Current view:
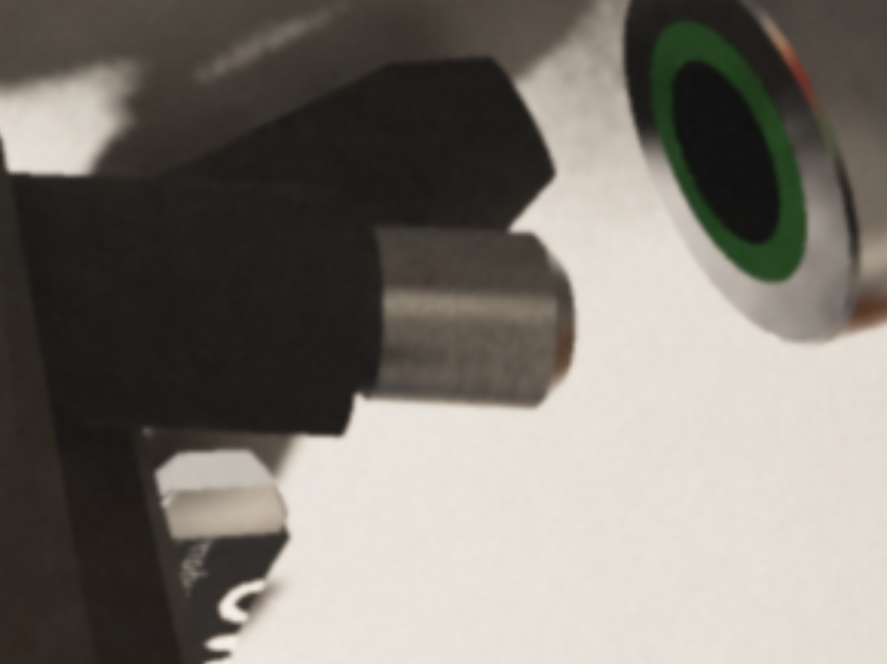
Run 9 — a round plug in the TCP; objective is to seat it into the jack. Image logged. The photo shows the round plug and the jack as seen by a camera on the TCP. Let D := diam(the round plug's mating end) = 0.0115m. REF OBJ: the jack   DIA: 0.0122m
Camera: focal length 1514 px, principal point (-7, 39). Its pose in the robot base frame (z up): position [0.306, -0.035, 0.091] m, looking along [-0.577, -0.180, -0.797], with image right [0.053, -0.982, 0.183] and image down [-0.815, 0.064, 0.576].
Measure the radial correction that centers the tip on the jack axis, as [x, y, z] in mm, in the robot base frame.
[8.5, 2.5, -1.9]
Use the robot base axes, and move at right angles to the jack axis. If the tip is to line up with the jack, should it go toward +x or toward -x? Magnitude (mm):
9 mm +x
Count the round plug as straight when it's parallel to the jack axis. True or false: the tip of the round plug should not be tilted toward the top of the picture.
False
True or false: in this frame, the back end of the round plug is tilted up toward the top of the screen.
True
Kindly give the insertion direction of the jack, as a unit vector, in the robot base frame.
[0.28, -0.96, 0.00]
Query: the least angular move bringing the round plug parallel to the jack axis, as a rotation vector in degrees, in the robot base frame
[14, 4, 13]
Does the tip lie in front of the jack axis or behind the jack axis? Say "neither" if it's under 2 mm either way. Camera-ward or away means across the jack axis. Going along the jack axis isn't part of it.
Behind
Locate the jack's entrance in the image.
(723, 151)
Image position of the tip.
(556, 321)
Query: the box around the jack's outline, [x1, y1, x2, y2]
[671, 59, 781, 243]
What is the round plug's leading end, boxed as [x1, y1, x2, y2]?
[537, 259, 576, 384]
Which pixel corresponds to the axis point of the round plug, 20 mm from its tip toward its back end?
(247, 306)
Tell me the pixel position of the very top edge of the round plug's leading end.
(554, 259)
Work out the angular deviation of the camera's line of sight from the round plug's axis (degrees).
73
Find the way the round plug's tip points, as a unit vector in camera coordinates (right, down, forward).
[1.00, 0.04, -0.06]
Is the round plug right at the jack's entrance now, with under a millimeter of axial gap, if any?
No
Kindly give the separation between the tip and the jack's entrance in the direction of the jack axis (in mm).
12
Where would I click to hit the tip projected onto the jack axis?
(541, 206)
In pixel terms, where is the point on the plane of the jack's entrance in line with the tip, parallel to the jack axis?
(730, 268)
